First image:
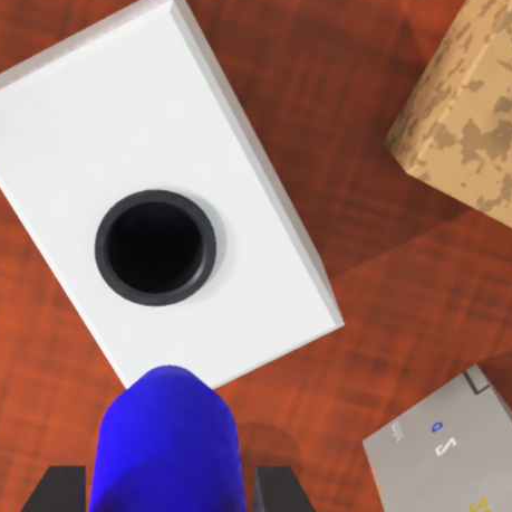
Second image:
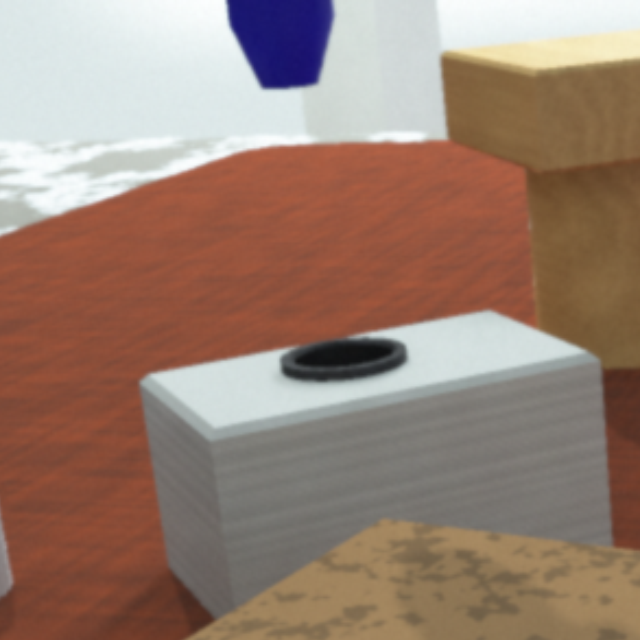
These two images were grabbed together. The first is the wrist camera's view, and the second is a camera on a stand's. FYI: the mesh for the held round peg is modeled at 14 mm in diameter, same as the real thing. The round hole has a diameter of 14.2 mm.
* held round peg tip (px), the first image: (168, 396)
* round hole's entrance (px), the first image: (155, 250)
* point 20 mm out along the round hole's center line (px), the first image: (150, 308)
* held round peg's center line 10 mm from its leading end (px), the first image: (168, 447)
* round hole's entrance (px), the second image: (343, 353)
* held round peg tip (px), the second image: (290, 85)
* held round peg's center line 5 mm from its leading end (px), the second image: (285, 46)
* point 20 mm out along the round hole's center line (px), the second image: (326, 212)
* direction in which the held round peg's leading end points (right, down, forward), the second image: [0.07, 0.93, 0.36]
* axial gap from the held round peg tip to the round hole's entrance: 37.7 mm
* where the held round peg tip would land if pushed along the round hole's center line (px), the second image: (323, 359)
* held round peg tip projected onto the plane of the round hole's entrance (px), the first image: (173, 266)

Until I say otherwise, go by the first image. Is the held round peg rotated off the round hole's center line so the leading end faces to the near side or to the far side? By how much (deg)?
0°

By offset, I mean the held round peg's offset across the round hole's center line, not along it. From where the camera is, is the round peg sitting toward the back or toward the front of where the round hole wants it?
back

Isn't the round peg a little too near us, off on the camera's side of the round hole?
No

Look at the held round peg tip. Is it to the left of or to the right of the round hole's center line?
right

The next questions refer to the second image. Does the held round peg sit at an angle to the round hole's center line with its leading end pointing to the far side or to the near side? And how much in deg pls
1° to the far side
